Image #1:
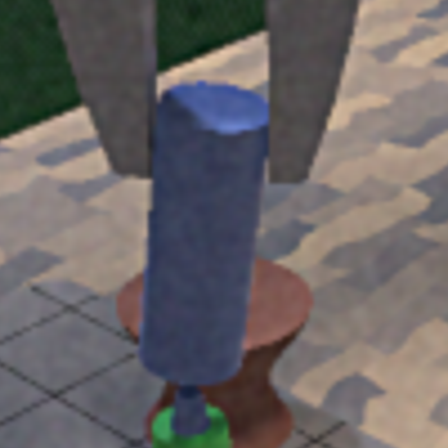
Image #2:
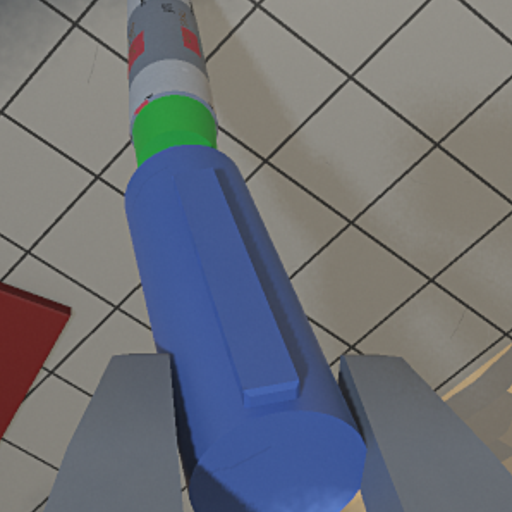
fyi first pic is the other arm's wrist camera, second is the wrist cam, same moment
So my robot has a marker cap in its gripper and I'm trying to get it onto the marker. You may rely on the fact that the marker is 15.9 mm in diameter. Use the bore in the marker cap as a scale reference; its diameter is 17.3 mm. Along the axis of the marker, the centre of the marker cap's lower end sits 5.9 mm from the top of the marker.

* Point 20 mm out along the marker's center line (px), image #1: (183, 299)
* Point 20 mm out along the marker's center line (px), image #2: (189, 267)
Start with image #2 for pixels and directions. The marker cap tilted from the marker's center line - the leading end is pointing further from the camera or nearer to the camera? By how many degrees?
Nearer, 1 deg
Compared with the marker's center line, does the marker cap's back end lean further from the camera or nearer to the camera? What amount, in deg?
Further, 1 deg
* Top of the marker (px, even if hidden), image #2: (180, 189)
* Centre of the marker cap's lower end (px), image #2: (184, 195)
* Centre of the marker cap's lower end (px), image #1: (190, 356)
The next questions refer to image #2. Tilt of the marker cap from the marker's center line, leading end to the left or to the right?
Left
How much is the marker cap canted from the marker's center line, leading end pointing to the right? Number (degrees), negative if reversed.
-7
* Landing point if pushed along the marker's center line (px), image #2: (181, 175)
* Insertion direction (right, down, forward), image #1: [0.00, 0.85, 0.53]
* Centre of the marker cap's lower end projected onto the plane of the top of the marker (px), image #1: (191, 383)
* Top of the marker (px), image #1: (188, 391)
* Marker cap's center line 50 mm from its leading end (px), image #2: (275, 466)
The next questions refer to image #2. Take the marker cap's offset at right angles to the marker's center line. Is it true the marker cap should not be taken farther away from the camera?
No
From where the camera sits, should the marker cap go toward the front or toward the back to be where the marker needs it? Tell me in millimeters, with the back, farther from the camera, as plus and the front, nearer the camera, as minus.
+2.8 mm
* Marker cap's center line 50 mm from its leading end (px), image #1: (214, 114)
